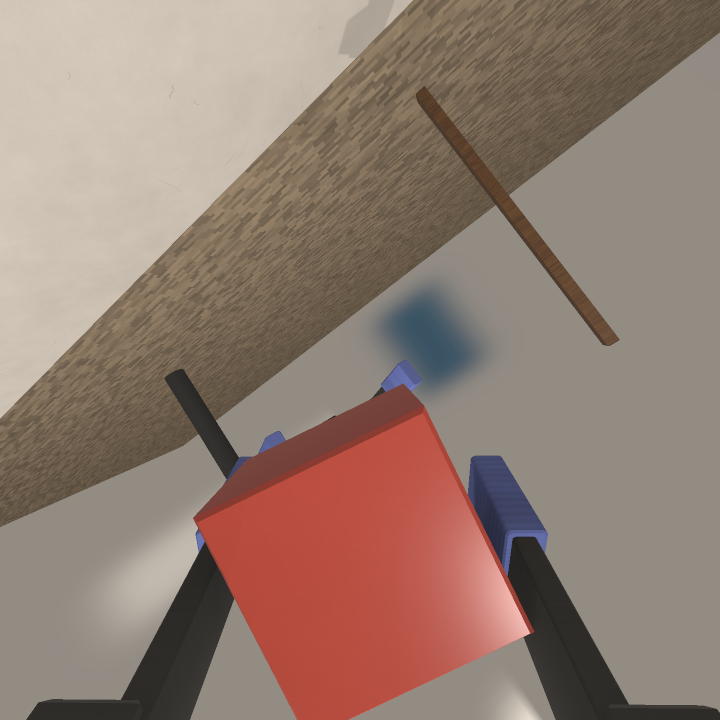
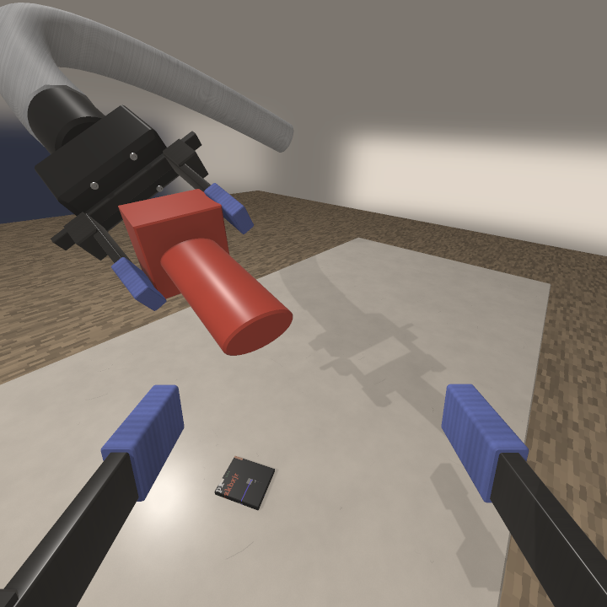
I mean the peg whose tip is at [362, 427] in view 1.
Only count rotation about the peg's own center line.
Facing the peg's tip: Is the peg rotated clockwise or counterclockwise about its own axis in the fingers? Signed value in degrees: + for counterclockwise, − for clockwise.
-25.5
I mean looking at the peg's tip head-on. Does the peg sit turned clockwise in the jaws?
yes
